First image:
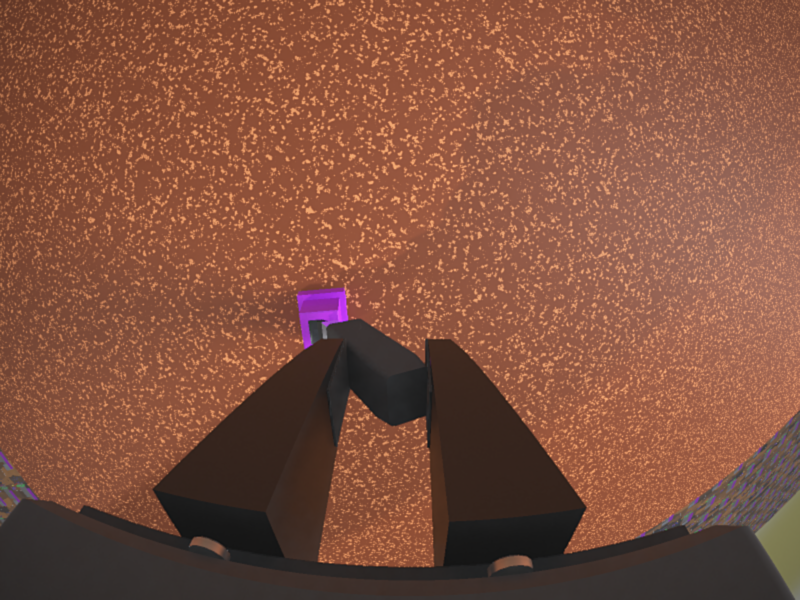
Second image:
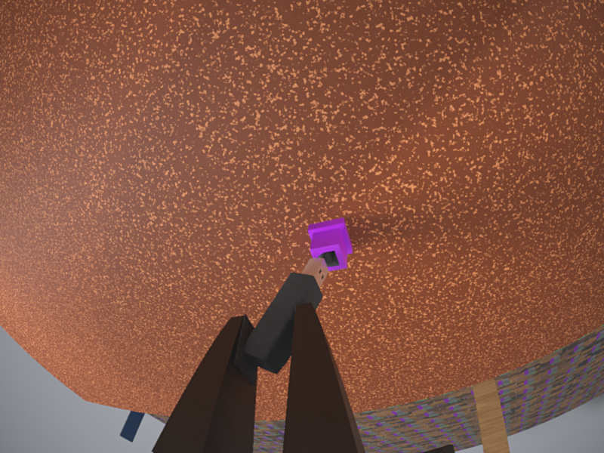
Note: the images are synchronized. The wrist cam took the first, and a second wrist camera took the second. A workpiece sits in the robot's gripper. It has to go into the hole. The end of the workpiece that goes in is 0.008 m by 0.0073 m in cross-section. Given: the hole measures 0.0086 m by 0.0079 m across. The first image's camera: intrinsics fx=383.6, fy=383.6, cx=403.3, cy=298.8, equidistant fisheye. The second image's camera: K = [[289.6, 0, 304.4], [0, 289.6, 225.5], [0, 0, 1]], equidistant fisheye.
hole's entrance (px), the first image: [321, 331]
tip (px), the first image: [333, 331]
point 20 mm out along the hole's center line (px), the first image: [316, 359]
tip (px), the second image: [319, 263]
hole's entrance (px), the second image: [328, 259]
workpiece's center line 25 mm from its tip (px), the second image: [292, 309]
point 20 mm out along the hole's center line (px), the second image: [324, 292]
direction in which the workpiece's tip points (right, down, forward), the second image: [0.44, -0.64, 0.63]
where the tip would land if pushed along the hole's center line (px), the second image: [319, 261]
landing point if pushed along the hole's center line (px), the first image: [333, 329]

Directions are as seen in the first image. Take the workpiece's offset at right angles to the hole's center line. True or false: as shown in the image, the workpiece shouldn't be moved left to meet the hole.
False

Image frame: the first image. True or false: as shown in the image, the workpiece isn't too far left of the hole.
True

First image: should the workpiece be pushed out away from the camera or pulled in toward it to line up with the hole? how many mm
pushed out away from the camera, 1 mm

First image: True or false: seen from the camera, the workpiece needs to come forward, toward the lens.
False

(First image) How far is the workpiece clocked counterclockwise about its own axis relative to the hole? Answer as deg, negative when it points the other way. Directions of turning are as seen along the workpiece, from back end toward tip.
-1.8

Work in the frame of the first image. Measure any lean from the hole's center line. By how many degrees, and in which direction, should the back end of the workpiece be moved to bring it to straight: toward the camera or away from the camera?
9.2°, away from the camera

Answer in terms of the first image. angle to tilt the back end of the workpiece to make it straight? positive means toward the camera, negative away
-9.2°
